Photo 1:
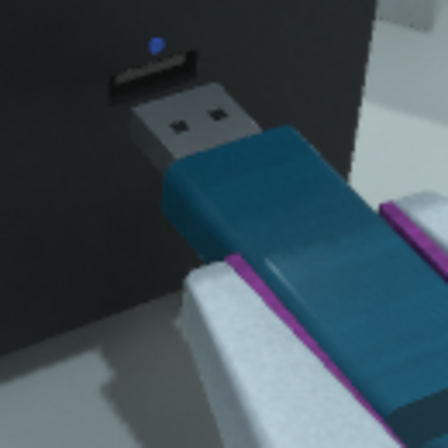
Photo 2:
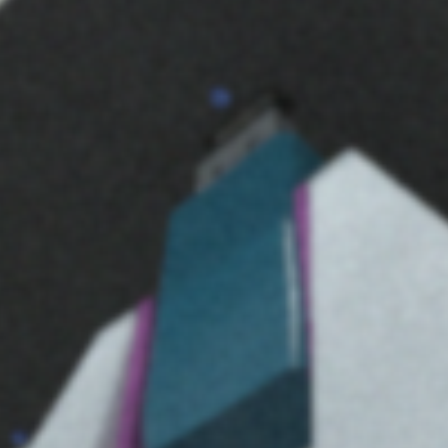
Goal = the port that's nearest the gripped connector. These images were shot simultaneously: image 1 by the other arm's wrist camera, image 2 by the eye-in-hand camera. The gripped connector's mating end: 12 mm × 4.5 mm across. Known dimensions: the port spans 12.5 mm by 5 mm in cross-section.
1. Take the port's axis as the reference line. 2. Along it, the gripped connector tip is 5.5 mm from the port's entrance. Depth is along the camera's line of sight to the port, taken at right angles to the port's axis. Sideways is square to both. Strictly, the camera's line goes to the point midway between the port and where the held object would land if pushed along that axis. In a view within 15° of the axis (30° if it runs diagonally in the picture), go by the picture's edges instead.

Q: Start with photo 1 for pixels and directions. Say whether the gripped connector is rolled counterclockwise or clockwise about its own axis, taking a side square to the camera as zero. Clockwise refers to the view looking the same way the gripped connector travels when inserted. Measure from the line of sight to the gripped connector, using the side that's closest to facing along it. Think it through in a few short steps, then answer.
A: Across its leading end, its midline runs from [128, 121] to [214, 94]
Square to the camera, that would run from [134, 141] to [209, 74]
So it's rolled about 35° clockwise
=> clockwise
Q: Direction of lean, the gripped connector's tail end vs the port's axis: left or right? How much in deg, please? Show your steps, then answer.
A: Leading end at [172, 107]
50 mm back along its center line: [431, 393]
If it were straight, that would be at [431, 393]
The difference has a component of 0.0 px right
At about 10.0 px/mm, that's 0.0 / 10.0 = 0.0 mm
Its tail end leans asin(0.0 / 50) = 0° that way
=> 0 degrees
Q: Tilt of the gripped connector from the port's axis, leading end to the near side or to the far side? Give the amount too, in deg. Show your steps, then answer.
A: If it were straight, the gripped connector would be seen about 50° from end-on
It's seen about 50° from end-on
Its tail end leans 50 - 50 = 0°
=> 0 degrees
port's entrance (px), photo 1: [153, 78]
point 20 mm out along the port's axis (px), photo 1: [242, 176]
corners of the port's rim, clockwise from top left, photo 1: [109, 77], [198, 48], [195, 79], [108, 108]
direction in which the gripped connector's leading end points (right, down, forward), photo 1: [-0.42, -0.54, 0.72]
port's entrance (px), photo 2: [249, 125]
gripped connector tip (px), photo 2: [248, 148]
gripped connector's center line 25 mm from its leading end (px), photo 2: [249, 256]
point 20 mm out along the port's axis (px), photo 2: [250, 200]
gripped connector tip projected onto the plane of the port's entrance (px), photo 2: [248, 129]
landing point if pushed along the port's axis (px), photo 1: [148, 82]
